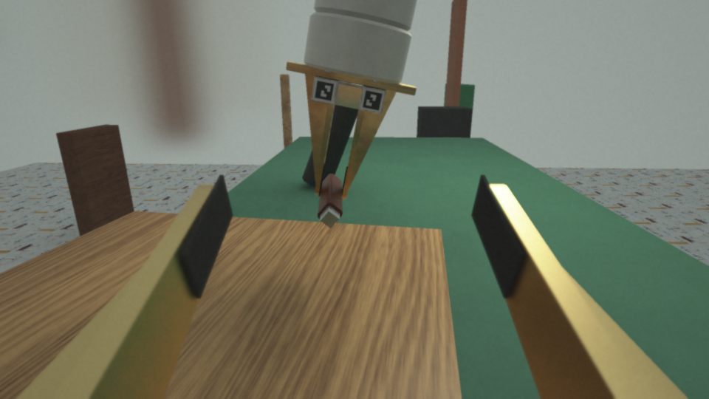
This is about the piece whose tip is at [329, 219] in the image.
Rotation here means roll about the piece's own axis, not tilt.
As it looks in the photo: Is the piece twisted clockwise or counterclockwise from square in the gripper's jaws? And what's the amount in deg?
29° clockwise
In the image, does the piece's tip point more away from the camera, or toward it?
Toward
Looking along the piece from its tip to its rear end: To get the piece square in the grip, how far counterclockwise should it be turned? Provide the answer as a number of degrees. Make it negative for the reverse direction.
+29
